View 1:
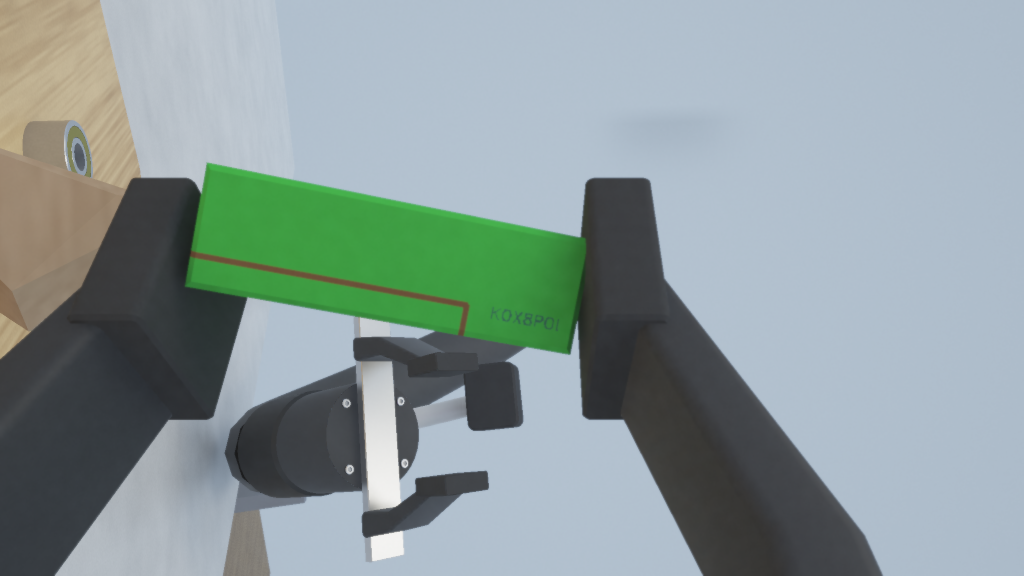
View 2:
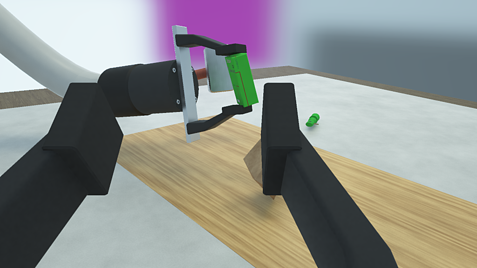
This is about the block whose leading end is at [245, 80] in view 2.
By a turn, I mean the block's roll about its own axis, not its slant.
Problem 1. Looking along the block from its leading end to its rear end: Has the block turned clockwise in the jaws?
No
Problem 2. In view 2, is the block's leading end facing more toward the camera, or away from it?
Toward
